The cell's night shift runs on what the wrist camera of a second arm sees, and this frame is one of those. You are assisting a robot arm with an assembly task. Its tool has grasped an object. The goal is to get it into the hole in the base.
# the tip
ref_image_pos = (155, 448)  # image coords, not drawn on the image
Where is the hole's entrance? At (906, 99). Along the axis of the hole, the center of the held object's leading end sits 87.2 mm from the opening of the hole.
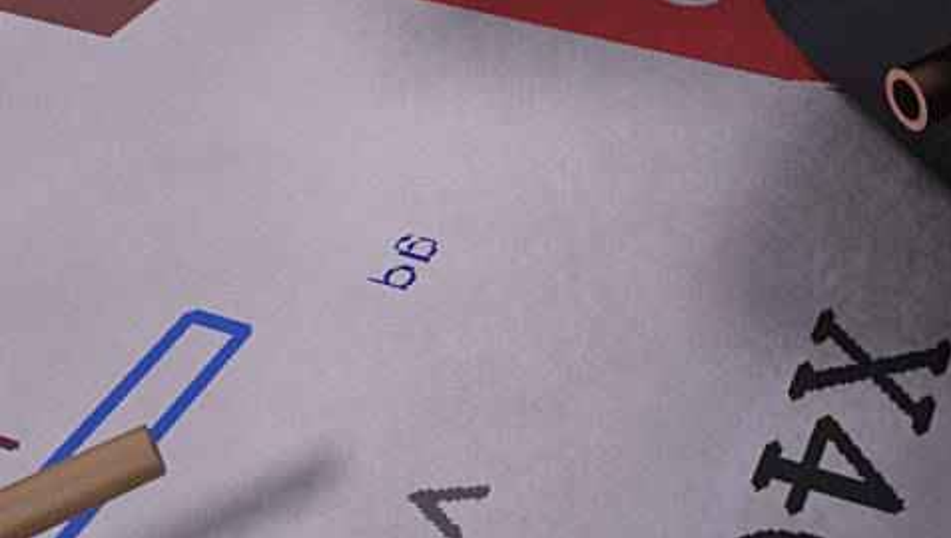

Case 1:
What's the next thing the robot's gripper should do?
It's lined up and straight, so slide it straight in.
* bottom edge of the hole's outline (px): (915, 120)
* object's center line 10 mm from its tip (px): (32, 505)
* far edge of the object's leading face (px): (158, 447)
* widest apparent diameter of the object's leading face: 55 px
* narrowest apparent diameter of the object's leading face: 6 px
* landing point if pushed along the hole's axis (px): (907, 101)
